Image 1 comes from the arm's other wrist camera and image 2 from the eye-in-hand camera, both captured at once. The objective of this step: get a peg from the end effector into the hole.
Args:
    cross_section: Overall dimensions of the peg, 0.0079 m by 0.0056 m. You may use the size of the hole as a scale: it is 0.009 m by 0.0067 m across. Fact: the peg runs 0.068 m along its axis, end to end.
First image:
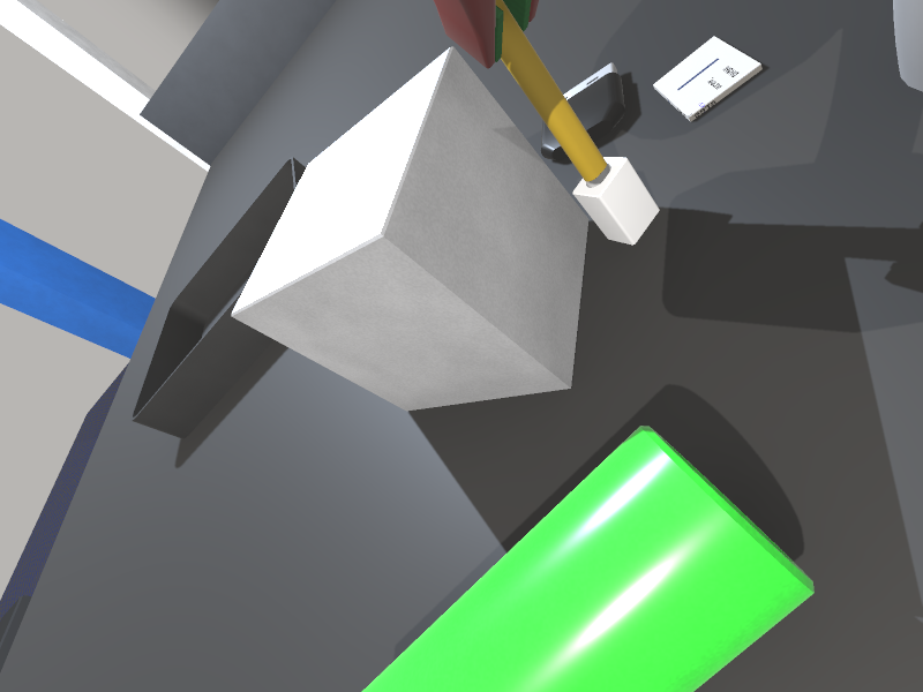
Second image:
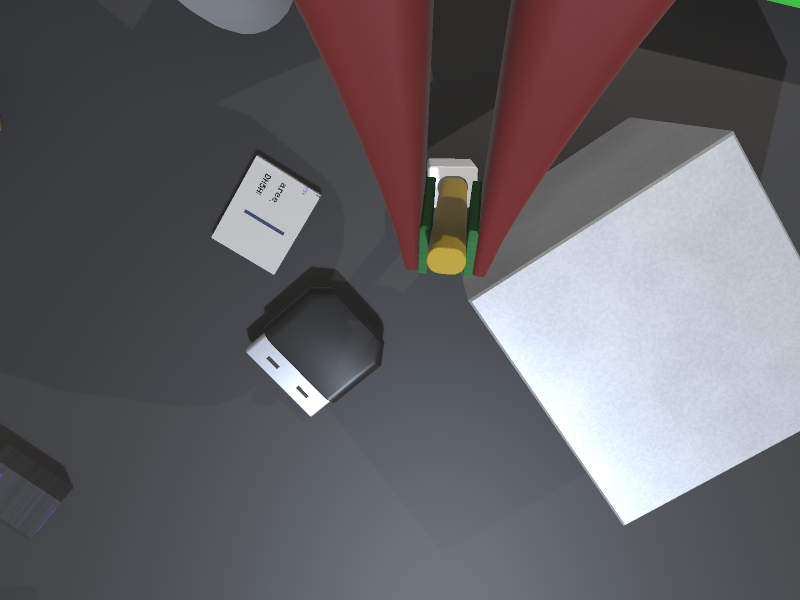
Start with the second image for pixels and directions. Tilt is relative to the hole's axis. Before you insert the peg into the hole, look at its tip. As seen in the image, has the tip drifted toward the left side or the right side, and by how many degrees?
The right side, 4 degrees
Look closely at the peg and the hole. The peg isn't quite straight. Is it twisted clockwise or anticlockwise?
clockwise
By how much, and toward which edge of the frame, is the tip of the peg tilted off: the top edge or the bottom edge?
5° toward the top edge
